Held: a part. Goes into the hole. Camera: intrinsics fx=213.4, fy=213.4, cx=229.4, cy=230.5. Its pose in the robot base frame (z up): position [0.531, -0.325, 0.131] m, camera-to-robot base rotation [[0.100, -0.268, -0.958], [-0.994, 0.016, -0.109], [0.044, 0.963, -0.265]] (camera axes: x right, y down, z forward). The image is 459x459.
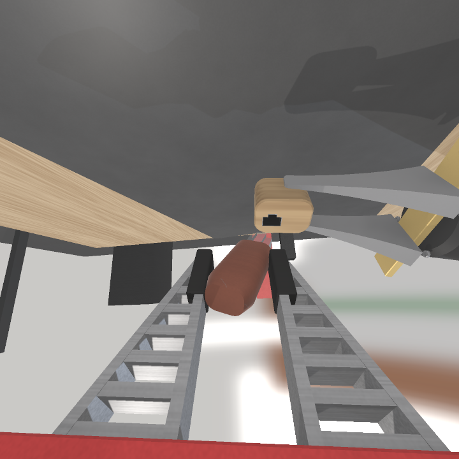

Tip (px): [260, 242]
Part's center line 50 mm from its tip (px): [226, 297]
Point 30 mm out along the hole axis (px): [275, 253]
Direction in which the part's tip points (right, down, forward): [0.36, -0.32, 0.88]
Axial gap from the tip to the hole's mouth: 32 mm
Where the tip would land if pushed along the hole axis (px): [259, 209]

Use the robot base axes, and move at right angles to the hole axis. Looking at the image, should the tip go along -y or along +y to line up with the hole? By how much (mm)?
-y, 9 mm

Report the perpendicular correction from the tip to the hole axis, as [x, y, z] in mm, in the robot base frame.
[-6.3, -9.2, 6.5]

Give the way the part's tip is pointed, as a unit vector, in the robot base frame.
[-0.72, -0.45, -0.52]

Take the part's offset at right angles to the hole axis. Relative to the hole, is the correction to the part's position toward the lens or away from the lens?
Away from the lens

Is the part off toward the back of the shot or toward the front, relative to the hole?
Toward the front

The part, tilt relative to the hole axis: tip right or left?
Right

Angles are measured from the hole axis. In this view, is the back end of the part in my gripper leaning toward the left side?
Yes

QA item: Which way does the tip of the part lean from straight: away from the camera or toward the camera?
The tip leans 21° away from the camera.

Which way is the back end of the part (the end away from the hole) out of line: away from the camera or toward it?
Toward it
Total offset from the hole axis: 13 mm
